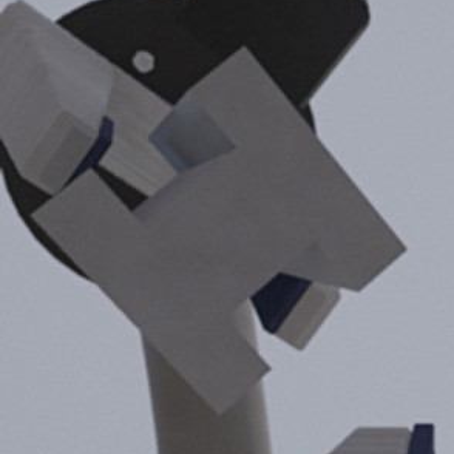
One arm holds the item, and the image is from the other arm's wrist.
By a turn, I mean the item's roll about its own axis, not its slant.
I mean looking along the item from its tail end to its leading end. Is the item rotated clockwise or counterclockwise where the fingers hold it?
Counterclockwise
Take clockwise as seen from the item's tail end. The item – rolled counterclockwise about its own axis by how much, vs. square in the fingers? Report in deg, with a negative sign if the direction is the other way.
16
